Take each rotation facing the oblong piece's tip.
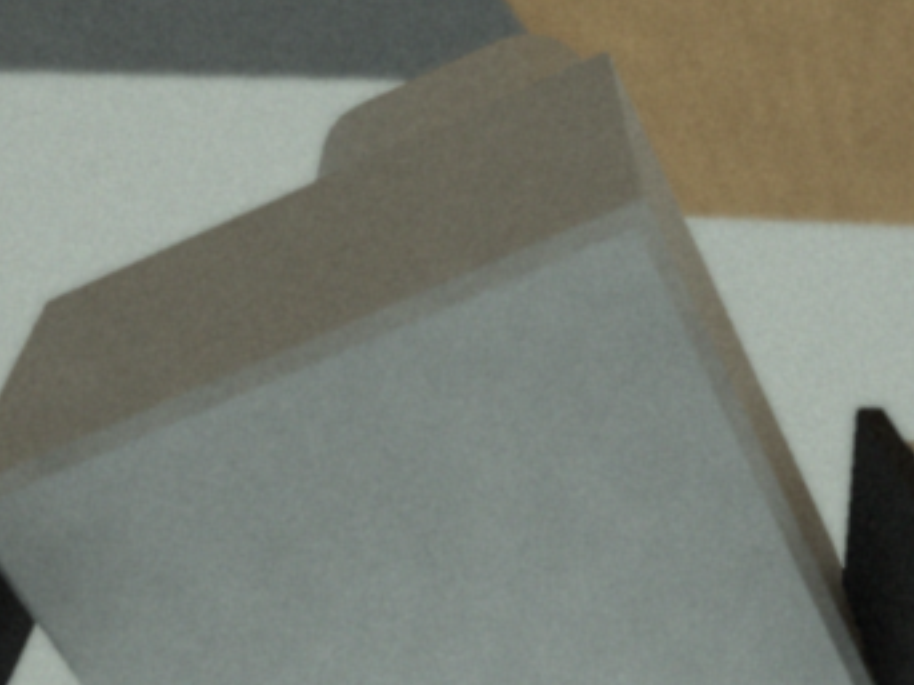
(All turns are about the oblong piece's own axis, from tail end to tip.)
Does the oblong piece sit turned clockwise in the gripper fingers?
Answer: Yes
